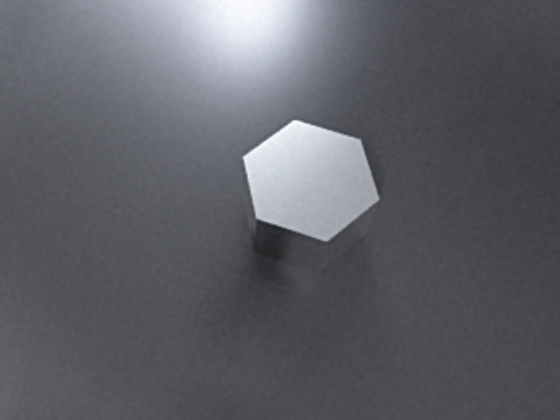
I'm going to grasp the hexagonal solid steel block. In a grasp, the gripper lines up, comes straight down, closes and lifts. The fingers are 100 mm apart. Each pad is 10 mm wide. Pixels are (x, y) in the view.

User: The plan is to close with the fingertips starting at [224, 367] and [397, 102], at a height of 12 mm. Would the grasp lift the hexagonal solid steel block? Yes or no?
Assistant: Yes
